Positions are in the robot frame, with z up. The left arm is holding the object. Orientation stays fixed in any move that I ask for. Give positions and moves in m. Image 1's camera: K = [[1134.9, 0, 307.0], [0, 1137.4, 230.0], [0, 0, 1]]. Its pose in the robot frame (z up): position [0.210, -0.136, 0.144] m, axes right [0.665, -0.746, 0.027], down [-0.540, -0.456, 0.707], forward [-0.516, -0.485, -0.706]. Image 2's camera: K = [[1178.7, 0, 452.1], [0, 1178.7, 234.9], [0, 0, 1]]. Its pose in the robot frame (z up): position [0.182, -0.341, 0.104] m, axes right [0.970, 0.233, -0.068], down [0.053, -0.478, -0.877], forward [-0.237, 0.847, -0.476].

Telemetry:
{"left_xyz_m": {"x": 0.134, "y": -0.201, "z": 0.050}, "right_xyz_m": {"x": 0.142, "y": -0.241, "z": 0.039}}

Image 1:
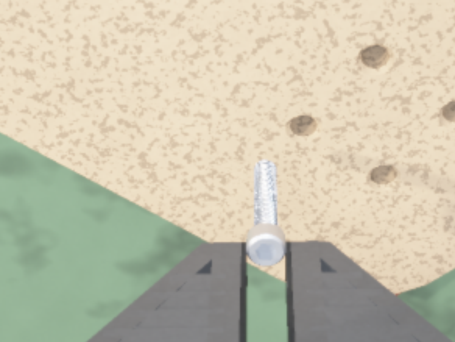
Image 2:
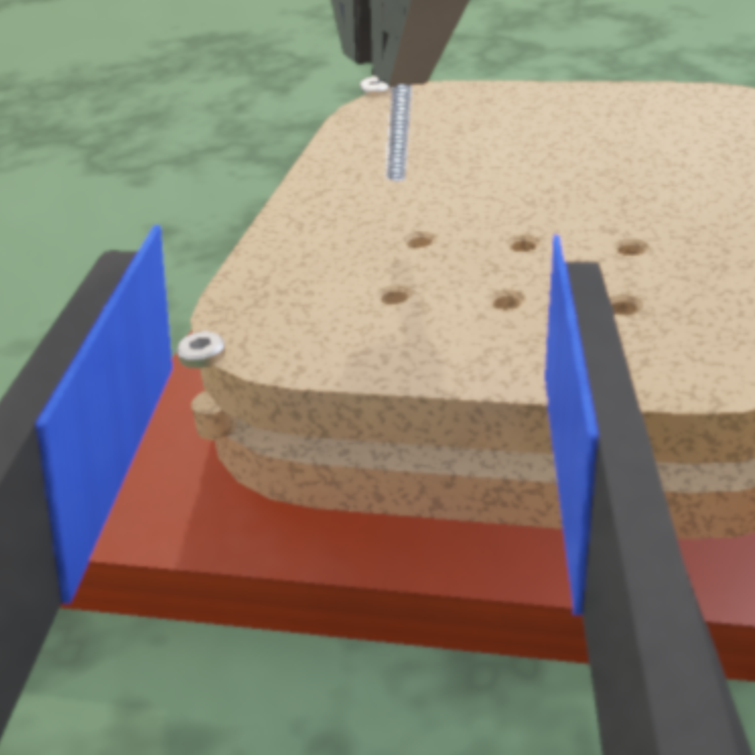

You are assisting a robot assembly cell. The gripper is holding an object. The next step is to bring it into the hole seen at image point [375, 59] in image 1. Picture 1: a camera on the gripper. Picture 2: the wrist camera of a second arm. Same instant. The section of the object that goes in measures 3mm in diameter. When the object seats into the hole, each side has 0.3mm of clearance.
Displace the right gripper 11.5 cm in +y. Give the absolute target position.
{"x": 0.142, "y": -0.126, "z": 0.039}
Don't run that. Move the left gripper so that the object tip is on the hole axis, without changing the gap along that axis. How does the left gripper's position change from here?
{"x": 0.018, "y": -0.003, "z": 0.000}
